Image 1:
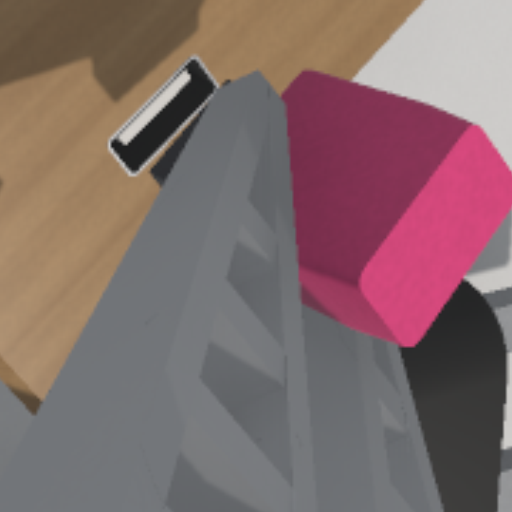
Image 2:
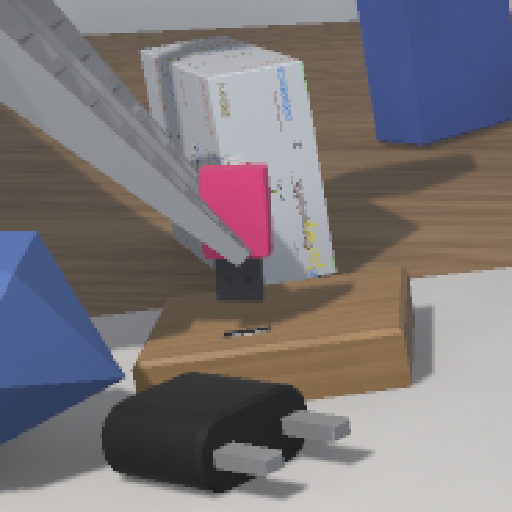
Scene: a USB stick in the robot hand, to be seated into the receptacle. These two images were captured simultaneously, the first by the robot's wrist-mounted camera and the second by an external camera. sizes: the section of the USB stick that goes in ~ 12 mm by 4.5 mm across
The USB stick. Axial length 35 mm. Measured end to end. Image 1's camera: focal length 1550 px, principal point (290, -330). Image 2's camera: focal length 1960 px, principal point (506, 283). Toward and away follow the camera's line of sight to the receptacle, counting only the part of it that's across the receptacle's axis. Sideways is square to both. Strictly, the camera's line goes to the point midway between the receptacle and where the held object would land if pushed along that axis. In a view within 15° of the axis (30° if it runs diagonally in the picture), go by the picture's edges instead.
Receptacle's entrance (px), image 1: (164, 115)
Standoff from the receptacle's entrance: 0.86 cm
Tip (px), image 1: (199, 139)
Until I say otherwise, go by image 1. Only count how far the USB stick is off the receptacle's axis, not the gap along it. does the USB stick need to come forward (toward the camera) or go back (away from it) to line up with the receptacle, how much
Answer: back, 1.0 mm
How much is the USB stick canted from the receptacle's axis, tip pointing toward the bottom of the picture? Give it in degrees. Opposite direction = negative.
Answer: 6.6
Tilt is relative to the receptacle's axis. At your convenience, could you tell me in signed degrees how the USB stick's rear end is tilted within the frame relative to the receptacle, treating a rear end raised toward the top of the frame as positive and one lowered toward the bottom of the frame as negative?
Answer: +6.6°
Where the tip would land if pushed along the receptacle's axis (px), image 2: (246, 331)
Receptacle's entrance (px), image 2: (247, 332)
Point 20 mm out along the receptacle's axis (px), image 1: (269, 183)
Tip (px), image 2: (240, 299)
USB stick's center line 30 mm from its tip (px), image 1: (401, 217)
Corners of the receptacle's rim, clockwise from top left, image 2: (224, 332), (271, 326), (269, 331), (222, 337)
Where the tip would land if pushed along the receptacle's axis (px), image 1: (157, 111)
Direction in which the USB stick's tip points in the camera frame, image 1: [-0.60, 0.02, 0.80]
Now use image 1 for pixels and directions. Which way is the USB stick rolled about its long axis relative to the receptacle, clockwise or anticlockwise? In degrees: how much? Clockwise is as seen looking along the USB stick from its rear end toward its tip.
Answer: 0.0°
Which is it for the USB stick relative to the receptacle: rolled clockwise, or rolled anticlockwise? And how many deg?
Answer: 0.0°
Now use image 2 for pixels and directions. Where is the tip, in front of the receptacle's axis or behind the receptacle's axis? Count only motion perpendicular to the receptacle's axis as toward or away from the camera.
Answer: Behind
